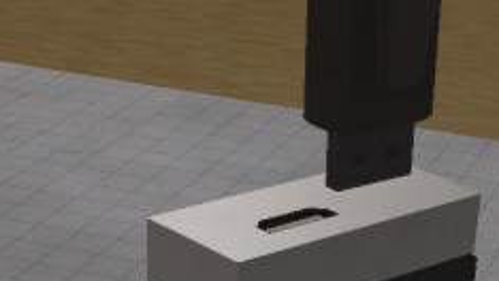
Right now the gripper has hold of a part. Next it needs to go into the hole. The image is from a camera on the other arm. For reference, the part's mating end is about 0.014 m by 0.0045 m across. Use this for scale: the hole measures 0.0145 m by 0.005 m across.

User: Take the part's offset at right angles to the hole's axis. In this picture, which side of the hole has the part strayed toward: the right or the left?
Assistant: It has strayed toward the right.

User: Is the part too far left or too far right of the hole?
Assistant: right

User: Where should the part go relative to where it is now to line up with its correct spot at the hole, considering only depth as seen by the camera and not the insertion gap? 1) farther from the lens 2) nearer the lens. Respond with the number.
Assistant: 1

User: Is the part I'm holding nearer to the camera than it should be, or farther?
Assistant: It's nearer than it should be.

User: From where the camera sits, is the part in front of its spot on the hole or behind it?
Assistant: in front

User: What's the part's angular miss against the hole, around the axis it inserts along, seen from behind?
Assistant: 5 degrees clockwise

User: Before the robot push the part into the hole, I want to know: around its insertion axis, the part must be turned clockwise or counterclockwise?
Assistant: Counterclockwise
